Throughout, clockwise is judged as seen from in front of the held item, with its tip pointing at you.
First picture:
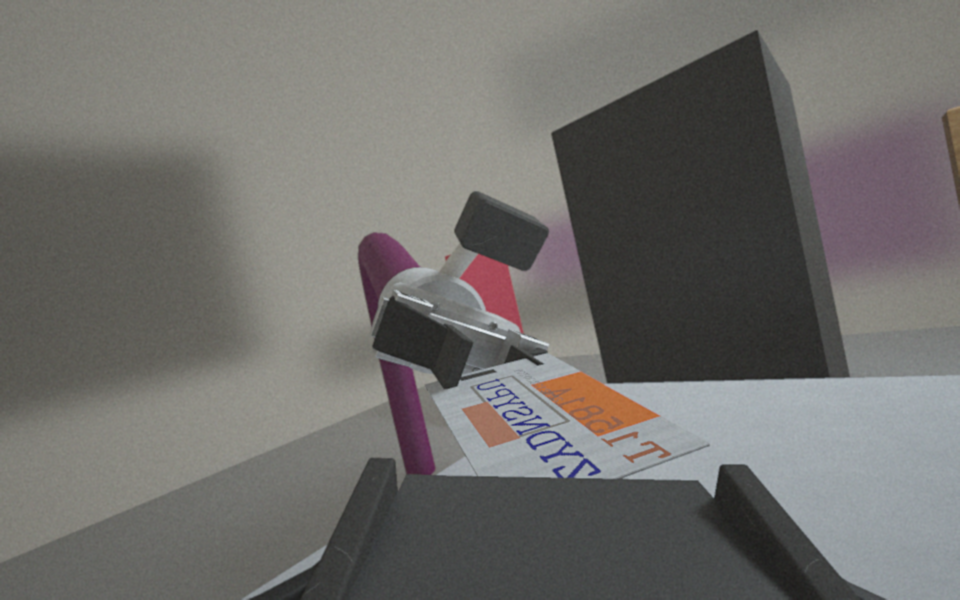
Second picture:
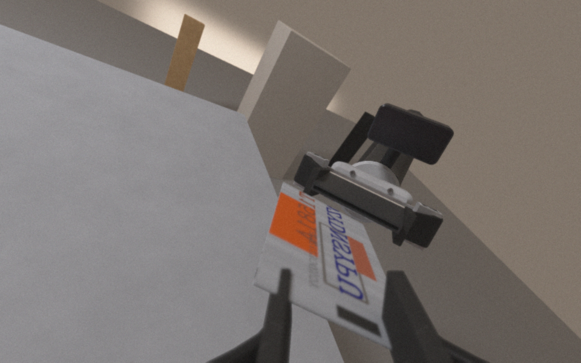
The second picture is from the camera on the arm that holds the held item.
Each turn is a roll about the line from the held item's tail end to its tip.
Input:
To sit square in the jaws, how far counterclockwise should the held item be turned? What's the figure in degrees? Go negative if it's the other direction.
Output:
-29.5
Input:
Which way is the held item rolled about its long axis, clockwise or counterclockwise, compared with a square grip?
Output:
Counterclockwise
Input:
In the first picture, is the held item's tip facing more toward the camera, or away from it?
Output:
Toward
